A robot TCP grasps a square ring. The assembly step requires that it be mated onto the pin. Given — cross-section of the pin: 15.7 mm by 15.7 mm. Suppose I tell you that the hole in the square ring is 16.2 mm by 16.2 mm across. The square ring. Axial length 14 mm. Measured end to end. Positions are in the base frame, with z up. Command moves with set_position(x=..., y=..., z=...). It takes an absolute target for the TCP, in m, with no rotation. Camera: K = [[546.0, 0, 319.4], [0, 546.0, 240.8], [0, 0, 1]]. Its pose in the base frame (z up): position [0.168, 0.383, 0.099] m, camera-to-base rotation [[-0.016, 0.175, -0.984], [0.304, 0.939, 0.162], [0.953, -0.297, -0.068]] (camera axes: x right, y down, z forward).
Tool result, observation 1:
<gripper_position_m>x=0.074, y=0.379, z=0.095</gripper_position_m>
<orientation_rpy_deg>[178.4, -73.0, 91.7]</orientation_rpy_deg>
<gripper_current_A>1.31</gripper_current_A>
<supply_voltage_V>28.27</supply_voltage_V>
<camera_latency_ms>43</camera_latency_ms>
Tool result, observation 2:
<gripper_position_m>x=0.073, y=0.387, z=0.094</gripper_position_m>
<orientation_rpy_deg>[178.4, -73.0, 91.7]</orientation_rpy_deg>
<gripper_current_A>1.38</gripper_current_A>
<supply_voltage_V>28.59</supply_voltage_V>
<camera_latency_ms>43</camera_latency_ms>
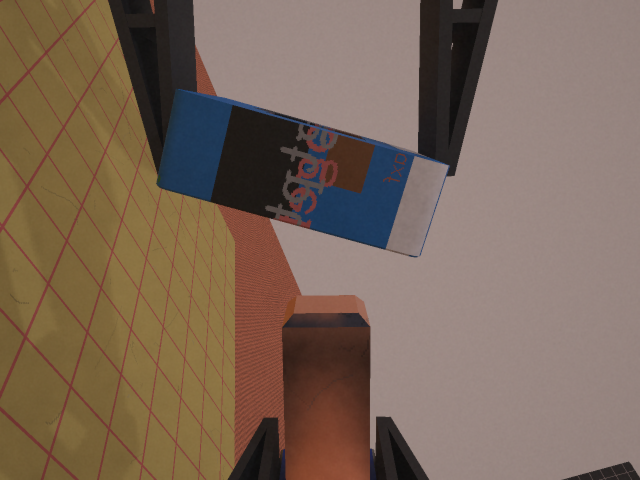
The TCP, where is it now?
x=0.073, y=0.387, z=0.094
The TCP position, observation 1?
x=0.074, y=0.379, z=0.095
